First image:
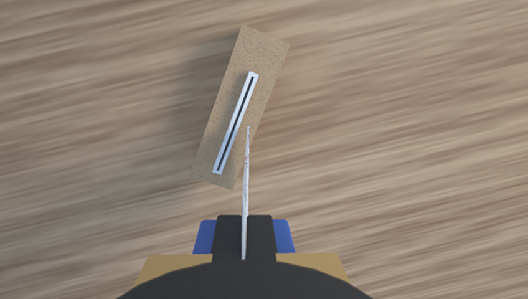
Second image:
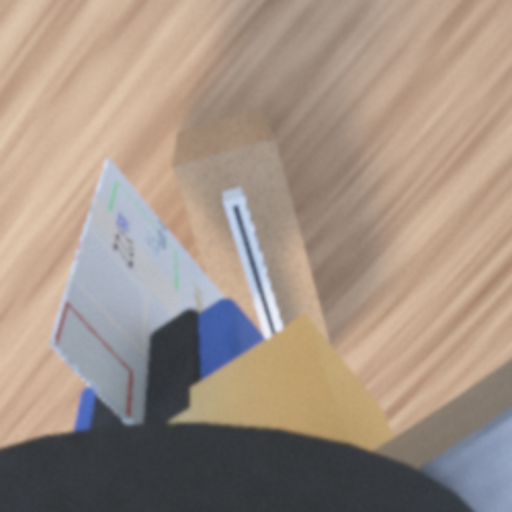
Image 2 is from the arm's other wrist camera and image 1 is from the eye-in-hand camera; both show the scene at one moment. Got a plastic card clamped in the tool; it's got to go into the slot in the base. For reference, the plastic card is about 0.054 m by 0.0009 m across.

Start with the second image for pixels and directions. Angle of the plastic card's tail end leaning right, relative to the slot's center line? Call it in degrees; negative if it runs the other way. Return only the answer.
+3

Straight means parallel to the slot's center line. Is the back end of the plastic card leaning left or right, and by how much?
Right, 3°

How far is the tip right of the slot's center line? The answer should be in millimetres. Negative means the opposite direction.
-21

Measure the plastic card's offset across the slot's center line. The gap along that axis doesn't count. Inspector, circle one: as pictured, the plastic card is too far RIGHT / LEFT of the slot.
Left

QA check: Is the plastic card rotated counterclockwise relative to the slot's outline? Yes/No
Yes

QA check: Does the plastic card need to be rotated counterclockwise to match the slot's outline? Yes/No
No

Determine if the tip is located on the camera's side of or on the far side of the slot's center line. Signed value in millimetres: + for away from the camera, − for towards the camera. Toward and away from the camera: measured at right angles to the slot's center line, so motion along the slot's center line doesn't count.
-18

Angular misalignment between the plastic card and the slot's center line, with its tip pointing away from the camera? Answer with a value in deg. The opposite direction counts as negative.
+1
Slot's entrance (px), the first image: (234, 125)
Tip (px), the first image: (247, 173)
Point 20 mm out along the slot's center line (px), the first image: (234, 135)
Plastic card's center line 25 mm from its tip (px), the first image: (247, 193)
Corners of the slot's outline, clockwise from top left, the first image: (251, 77), (253, 78), (219, 169), (216, 169)
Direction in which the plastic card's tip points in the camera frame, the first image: [-0.03, -0.29, 0.96]
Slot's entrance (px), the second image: (264, 301)
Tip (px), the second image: (177, 243)
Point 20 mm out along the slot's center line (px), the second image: (271, 340)
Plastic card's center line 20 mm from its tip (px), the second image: (178, 277)
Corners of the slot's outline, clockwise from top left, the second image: (233, 209), (239, 207), (291, 381), (285, 383)
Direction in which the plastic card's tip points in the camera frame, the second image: [-0.08, -0.29, 0.95]
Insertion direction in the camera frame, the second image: [-0.03, -0.30, 0.95]
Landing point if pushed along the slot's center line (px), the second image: (177, 240)
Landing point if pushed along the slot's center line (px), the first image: (247, 172)
